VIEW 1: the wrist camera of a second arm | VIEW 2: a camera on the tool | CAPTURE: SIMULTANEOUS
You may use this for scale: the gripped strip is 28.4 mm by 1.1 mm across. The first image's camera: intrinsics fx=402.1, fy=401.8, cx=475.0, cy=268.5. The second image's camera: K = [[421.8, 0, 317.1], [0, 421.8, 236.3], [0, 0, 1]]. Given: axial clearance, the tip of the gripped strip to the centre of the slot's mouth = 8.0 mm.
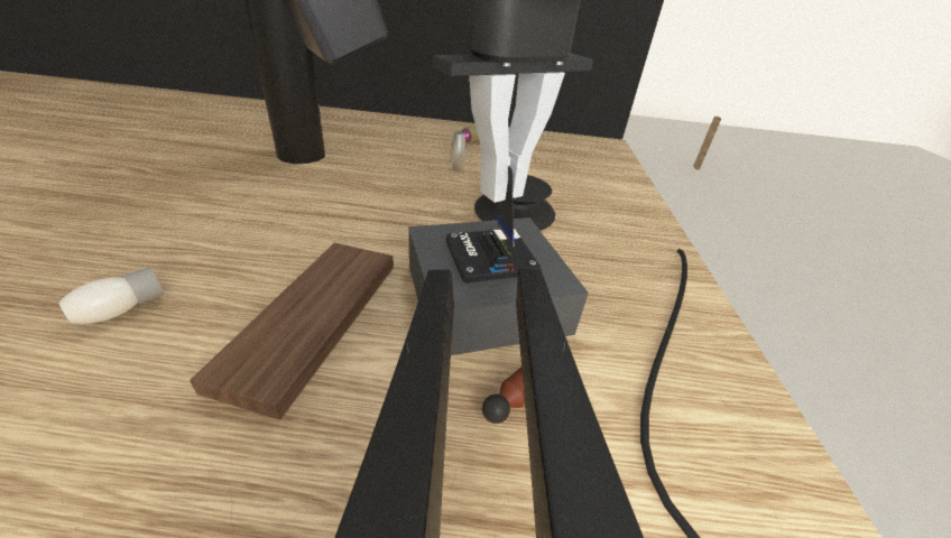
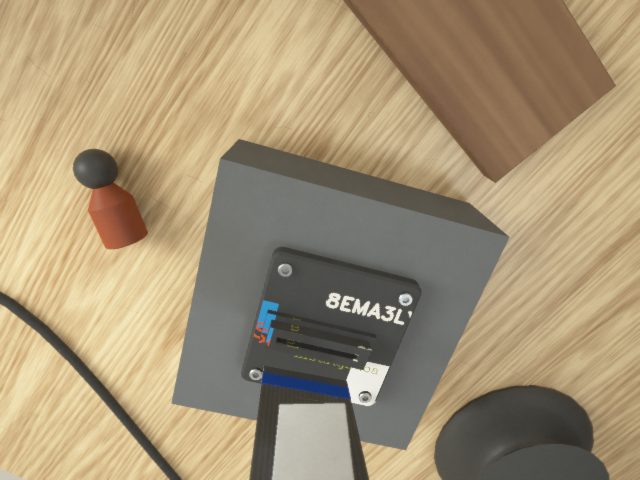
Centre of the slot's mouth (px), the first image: (495, 243)
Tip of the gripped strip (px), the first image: (505, 235)
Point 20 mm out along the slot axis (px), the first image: (499, 218)
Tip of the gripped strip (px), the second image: (305, 374)
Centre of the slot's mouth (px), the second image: (318, 349)
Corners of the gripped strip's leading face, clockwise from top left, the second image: (264, 365), (346, 380), (346, 383), (263, 368)
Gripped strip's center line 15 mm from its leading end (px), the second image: (307, 401)
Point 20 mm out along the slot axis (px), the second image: (319, 390)
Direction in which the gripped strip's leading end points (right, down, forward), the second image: [-0.06, -0.22, 0.97]
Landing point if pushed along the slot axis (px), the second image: (305, 359)
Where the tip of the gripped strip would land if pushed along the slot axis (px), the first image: (504, 245)
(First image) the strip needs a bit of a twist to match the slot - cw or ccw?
cw
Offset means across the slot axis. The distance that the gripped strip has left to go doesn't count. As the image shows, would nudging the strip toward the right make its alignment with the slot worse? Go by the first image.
Yes
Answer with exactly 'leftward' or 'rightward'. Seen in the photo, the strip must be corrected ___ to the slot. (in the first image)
leftward
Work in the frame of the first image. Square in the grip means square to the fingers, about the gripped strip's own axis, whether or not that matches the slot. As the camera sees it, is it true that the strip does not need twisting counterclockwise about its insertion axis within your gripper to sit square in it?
No
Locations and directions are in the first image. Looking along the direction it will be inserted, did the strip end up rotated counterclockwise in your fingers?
No
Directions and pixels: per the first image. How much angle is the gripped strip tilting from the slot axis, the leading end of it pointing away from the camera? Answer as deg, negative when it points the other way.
4
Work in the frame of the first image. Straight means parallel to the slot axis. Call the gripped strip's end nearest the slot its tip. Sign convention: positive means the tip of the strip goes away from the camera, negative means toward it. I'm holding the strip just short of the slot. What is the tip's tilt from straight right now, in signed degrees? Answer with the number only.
4
